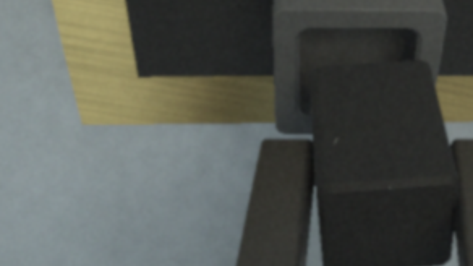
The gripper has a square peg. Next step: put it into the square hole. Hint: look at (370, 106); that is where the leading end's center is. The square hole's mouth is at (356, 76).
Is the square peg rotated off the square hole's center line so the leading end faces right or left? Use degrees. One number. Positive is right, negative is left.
-1
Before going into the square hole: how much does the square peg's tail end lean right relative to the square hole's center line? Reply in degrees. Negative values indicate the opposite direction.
1
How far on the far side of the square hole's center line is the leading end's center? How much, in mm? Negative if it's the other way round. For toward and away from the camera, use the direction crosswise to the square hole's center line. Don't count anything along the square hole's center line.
2.3
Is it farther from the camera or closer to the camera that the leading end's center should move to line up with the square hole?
closer
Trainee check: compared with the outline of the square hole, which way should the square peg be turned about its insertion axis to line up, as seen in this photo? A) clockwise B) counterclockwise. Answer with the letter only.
A
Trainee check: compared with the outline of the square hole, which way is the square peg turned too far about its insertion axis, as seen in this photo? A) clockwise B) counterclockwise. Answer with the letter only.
B
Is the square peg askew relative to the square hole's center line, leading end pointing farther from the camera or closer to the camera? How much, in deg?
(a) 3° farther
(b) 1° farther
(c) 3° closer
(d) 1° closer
a
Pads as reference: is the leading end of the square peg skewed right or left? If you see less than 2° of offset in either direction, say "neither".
left
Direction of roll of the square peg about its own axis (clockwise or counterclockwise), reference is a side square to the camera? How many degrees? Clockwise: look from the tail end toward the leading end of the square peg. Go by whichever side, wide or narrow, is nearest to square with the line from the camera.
clockwise, 6°
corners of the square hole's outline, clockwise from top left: (299, 31), (419, 31), (407, 117), (299, 118)
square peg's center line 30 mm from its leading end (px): (384, 202)
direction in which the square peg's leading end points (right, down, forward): [-0.10, -0.67, 0.74]
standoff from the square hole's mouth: 8.3 mm
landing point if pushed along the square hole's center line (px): (367, 82)
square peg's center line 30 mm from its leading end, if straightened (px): (382, 208)
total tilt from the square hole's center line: 3°
